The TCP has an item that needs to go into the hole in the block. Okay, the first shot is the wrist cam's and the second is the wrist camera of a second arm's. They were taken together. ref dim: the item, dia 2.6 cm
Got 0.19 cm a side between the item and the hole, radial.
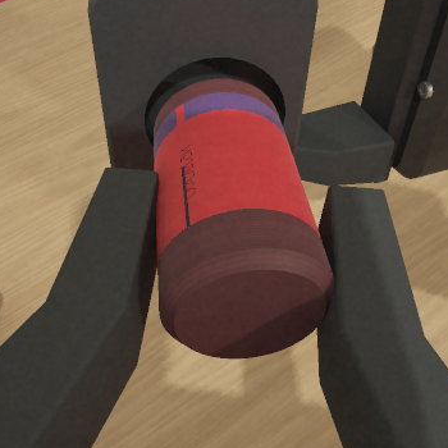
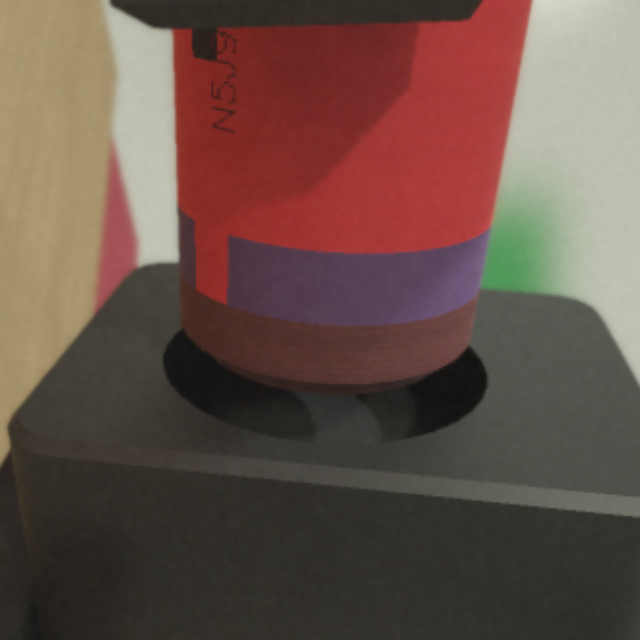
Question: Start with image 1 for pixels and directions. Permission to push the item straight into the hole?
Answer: Yes. It's lined up and straight, so push it straight in.

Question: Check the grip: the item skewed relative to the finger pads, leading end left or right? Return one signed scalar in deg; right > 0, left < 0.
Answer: -11
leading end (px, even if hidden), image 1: (216, 127)
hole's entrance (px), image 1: (215, 120)
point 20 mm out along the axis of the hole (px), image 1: (228, 184)
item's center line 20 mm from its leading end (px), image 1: (228, 193)
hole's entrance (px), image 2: (325, 358)
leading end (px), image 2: (323, 337)
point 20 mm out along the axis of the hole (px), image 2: (343, 131)
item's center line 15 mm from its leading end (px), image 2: (336, 168)
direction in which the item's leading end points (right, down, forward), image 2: [-0.05, 0.85, 0.53]
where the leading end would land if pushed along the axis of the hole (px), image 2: (322, 357)
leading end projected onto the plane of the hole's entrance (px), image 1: (215, 121)
